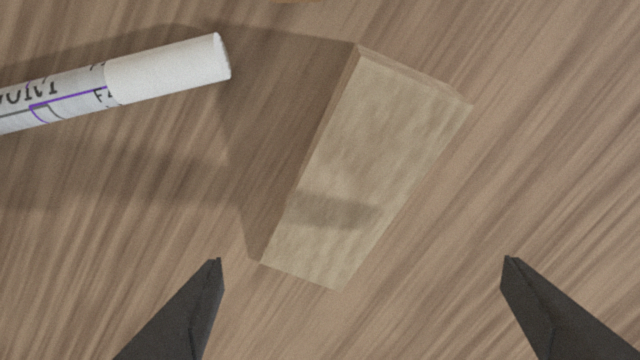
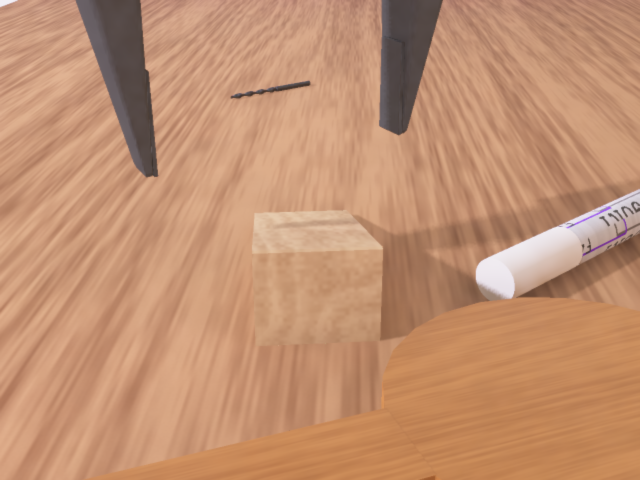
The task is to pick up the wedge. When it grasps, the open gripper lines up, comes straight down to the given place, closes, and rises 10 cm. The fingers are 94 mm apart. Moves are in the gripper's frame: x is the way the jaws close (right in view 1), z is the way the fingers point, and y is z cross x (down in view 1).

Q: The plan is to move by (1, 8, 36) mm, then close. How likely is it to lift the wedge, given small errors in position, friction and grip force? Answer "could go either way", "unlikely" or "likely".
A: could go either way
